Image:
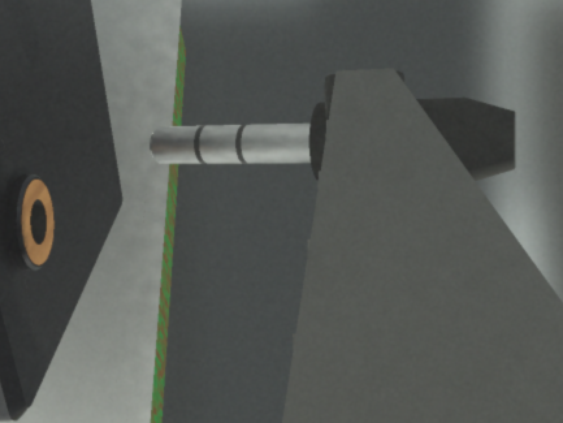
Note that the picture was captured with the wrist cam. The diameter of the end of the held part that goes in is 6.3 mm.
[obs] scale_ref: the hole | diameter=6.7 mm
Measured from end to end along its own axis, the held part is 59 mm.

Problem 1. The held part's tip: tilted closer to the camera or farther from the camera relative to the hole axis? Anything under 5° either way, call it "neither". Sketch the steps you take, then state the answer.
If it were straight, the held part would be seen about 79° from end-on
It's seen about 59° from end-on
Its tail end leans 79 - 59 = 20° closer to the camera, so its tip points farther from the camera
Answer: farther
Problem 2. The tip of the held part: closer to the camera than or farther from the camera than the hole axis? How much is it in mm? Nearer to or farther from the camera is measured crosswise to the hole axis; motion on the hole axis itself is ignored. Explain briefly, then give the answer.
Tip at (156, 145), hole at (38, 221)
Gap along the axis ≈ 14.2 mm
Pushed straight in, it lands at (73, 149)
Its miss has a component of 38.6 px farther from the camera
Scale that way ≈ 2.14 px/mm
Offset = 38.6 / 2.14 = 18.0 mm
Answer: 18.0 mm farther
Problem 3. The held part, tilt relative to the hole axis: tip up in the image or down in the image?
up
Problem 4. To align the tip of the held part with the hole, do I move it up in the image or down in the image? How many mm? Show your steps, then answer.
Tip at (156, 145), hole at (38, 221)
Gap along the axis ≈ 14.2 mm
Pushed straight in, it lands at (73, 149)
Its miss has a component of 70.7 px up in the image
Scale that way ≈ 6.26 px/mm
Offset = 70.7 / 6.26 = 11.3 mm
Answer: 11.3 mm down
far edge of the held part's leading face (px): (162, 145)
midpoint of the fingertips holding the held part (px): (358, 118)
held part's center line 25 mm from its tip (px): (291, 143)
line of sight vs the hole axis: 70°
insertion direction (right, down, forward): [-1.00, 0.05, 0.00]
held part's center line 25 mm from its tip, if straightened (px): (300, 138)
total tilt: 20°
